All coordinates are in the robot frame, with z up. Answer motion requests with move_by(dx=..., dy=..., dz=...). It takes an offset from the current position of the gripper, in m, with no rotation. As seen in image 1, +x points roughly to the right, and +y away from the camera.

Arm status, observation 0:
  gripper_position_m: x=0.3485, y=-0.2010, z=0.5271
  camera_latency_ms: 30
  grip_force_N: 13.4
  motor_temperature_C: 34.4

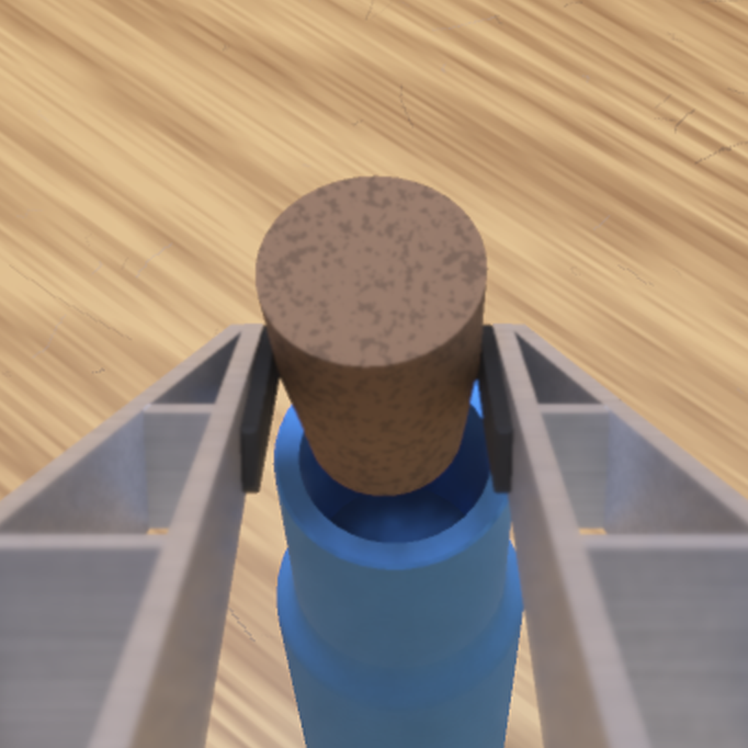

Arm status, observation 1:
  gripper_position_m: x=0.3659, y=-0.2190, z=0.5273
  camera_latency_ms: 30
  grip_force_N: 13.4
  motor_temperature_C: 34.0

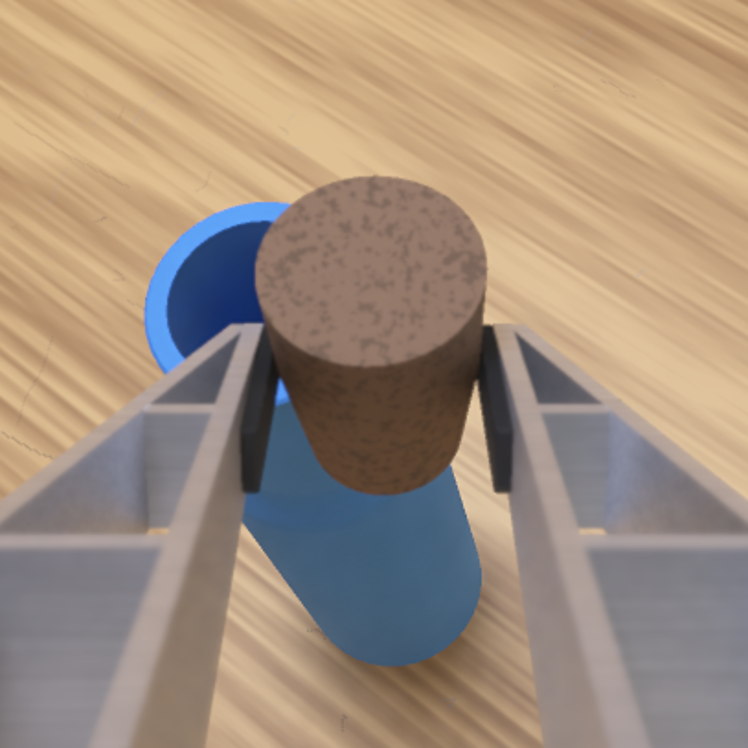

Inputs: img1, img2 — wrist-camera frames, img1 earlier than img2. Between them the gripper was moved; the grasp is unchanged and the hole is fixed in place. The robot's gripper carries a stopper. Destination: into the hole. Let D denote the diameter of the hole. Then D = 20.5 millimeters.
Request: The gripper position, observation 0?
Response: x=0.3485, y=-0.2010, z=0.5271

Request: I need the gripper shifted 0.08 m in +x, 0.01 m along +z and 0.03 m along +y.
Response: move_by(dx=0.0800, dy=0.0300, dz=0.0100)

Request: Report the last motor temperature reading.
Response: 34.0 C
